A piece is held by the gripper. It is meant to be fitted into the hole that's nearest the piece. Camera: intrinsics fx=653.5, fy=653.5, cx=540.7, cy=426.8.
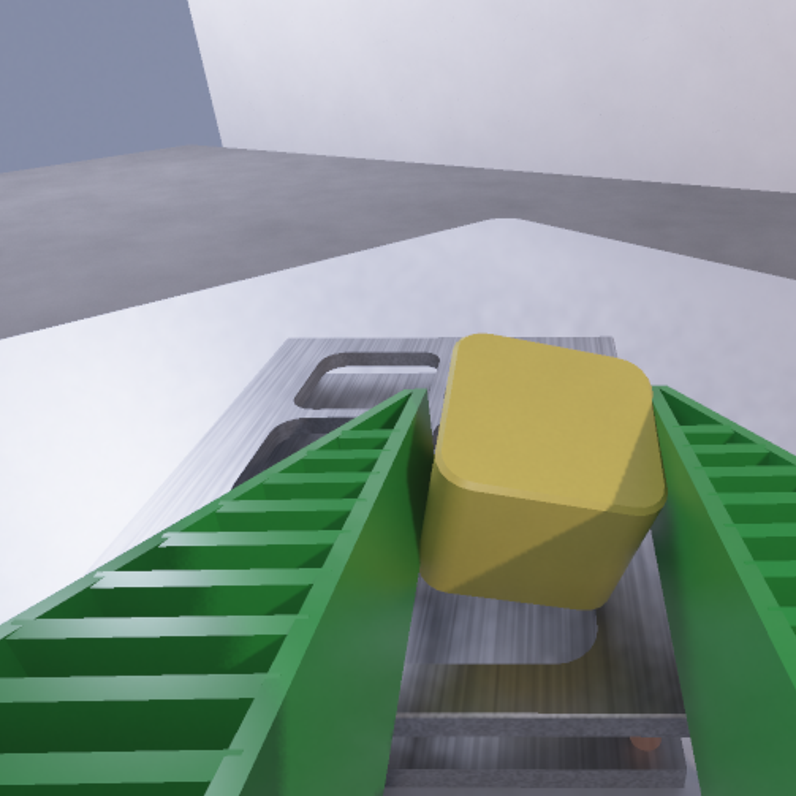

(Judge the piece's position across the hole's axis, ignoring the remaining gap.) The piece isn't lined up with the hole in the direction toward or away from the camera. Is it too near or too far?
Too far
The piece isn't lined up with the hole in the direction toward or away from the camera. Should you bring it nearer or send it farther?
Nearer
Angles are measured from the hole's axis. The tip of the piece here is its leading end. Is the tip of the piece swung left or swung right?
It's swung left.
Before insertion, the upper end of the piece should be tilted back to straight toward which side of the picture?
Left
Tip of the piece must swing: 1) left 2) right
2
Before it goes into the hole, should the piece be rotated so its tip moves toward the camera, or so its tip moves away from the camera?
It should be rotated so its tip moves toward the camera.
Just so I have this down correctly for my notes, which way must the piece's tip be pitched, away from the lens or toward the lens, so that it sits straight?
Toward
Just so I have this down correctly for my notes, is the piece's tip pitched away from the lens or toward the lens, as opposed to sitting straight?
Away
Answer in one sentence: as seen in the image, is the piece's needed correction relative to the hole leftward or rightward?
Its needed correction is leftward.
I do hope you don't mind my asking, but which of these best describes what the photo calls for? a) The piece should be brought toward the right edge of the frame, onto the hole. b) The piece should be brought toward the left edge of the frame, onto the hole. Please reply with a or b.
b
